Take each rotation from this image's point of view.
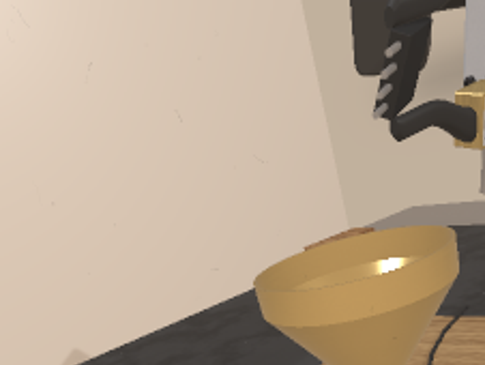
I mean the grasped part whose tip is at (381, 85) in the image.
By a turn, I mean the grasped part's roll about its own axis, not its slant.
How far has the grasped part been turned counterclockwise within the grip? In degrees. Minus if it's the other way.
-18
